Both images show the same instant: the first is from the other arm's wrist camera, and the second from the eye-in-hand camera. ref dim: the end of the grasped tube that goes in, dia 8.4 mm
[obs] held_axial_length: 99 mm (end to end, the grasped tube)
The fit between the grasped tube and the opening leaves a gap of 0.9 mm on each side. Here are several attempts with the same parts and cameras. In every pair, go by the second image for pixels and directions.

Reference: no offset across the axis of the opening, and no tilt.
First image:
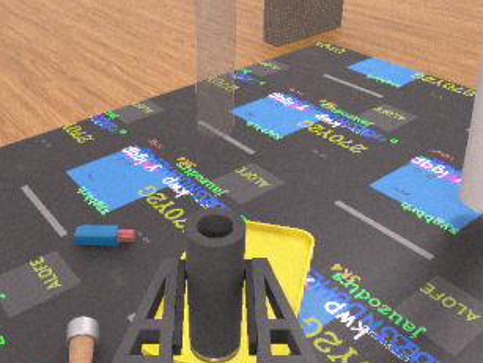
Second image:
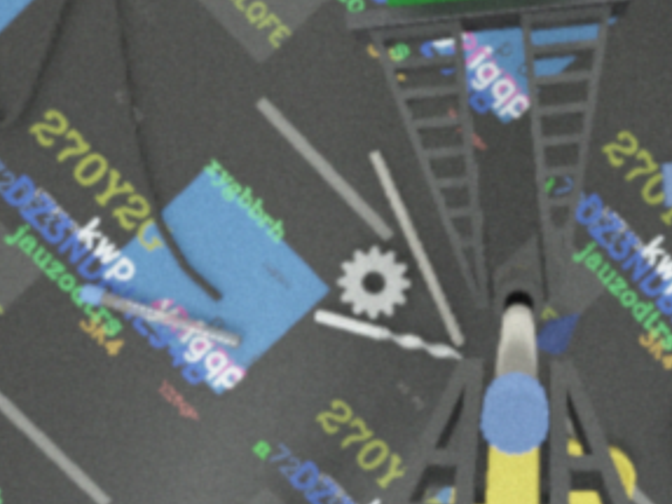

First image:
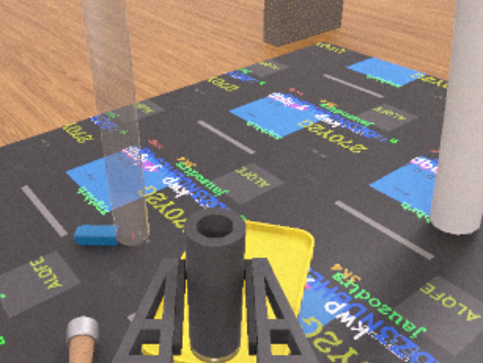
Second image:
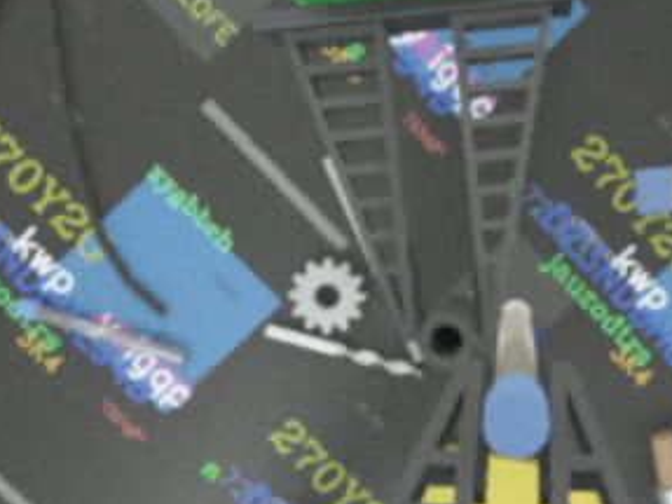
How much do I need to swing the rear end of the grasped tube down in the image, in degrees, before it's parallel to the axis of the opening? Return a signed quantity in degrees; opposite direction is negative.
-1
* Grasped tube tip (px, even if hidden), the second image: (515, 314)

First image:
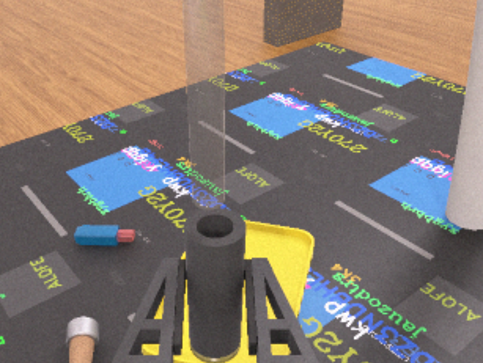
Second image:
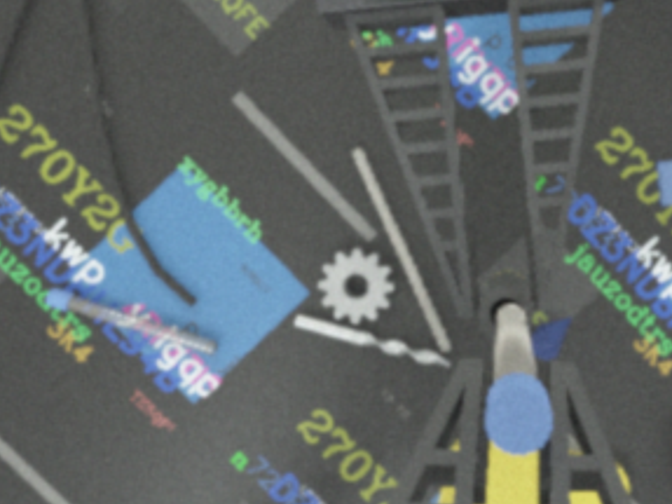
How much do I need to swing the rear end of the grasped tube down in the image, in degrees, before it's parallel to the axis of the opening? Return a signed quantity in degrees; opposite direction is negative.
0
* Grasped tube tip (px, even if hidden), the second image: (511, 318)

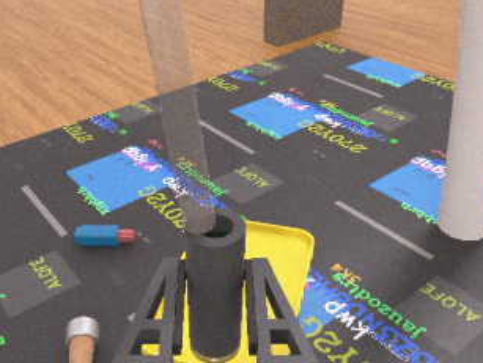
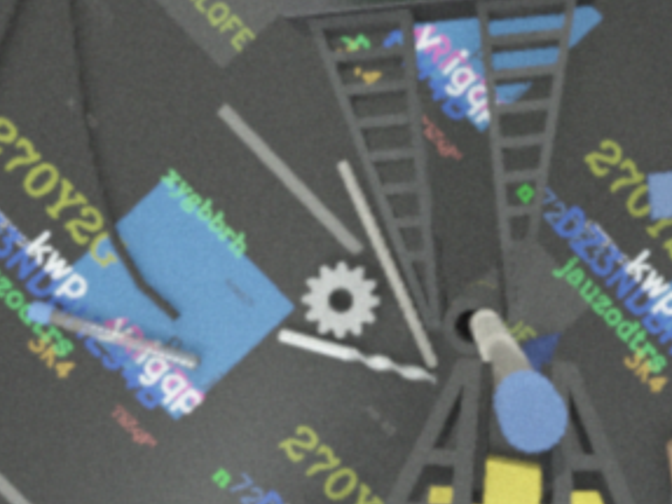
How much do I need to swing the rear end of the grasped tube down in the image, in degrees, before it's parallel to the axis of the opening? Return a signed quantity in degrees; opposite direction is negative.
0
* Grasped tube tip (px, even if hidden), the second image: (485, 324)

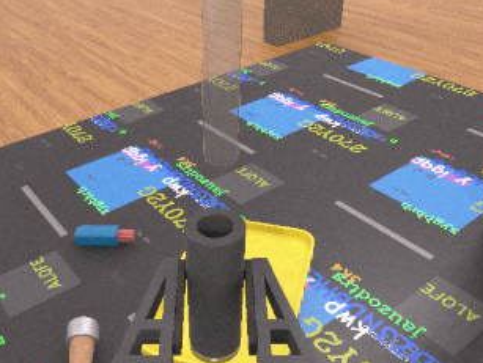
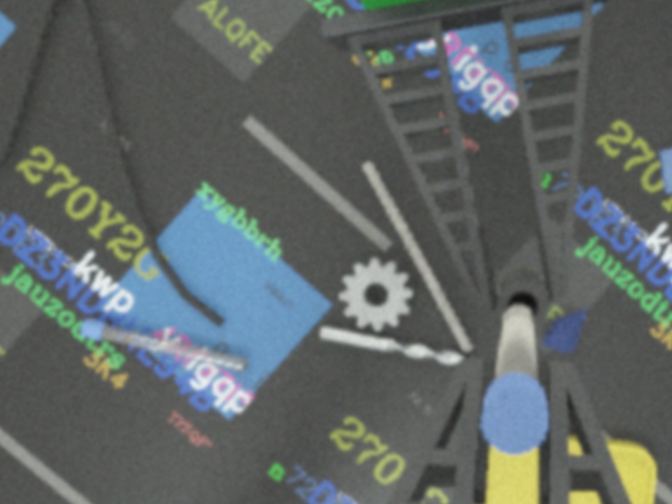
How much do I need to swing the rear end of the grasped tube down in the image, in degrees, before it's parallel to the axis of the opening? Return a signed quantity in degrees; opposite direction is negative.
0
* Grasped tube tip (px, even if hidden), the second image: (518, 319)
